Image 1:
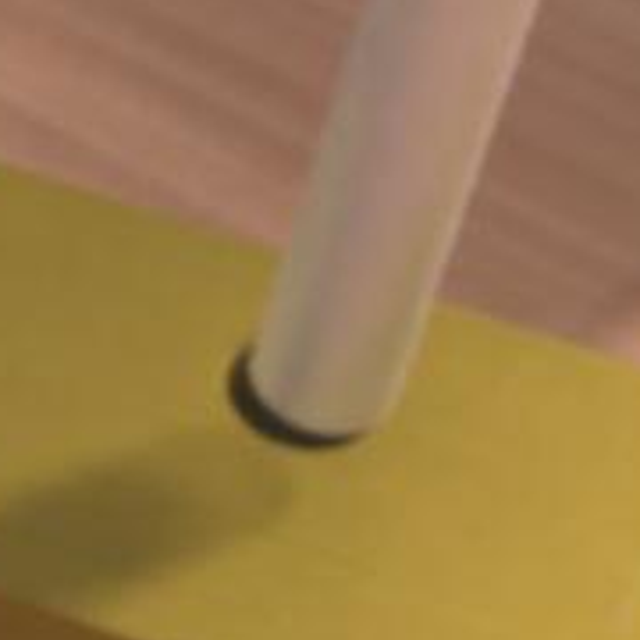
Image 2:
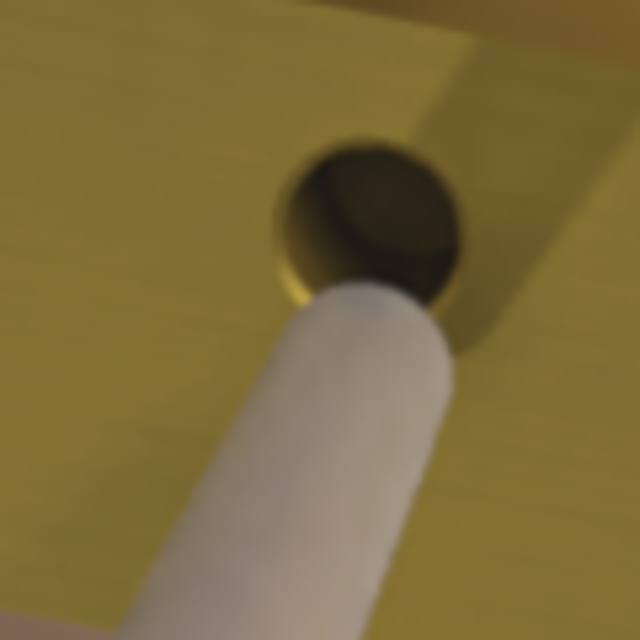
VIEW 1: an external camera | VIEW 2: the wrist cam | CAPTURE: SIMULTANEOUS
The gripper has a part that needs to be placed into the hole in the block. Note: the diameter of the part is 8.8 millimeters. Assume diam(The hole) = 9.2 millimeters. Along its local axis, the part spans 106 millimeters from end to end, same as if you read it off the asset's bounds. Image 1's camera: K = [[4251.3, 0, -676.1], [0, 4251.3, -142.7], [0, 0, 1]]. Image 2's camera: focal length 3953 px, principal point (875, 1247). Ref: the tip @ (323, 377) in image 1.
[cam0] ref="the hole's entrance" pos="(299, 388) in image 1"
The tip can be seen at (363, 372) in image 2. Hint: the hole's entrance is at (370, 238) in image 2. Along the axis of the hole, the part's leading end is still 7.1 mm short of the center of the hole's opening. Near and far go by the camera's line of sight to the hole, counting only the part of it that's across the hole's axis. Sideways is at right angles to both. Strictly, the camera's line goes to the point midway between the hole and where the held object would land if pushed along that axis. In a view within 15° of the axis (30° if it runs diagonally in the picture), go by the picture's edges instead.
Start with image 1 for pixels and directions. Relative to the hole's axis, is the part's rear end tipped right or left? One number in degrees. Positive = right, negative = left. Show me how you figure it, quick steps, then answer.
Tip at (323, 377)
30 mm back along its center line: (439, 33)
If it were straight, that would be at (429, 29)
The difference has a component of 10.9 px right
At about 18.48 px/mm, that's 10.9 / 18.48 = 0.6 mm
Its rear end leans asin(0.6 / 30) = 1° that way, so its tip points left
=> +1

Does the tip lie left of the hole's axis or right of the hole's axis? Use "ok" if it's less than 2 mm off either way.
ok

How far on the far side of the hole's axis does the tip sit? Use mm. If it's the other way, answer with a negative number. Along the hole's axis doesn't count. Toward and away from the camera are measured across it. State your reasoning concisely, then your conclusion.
Image 1: tip at (323, 377), hole at (299, 388)
Image 2: tip at (363, 372), hole at (370, 238)
Let g be the gap along the axis, d the offset away from image 1's camera, and s the offset to the right in image 1
s ≈ 1.2 mm
In image 1 it looks 1.1 mm out along the axis: 0.68 g + 0.74 d = 1.1
In image 2 it looks 5.7 mm out along the axis: 0.25 g - 0.88 d - 0.4 s = 5.7
Solving: g = 7.1 mm, d = -5.0 mm
=> -5.0
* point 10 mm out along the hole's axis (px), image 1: (331, 282)
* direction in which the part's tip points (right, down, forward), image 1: [-0.06, 0.73, 0.69]
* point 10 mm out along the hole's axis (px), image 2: (343, 282)
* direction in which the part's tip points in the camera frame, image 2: [0.00, -0.45, 0.90]
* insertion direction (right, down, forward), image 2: [0.02, -0.44, 0.90]
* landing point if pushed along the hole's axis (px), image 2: (382, 339)
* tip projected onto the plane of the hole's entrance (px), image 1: (300, 451)
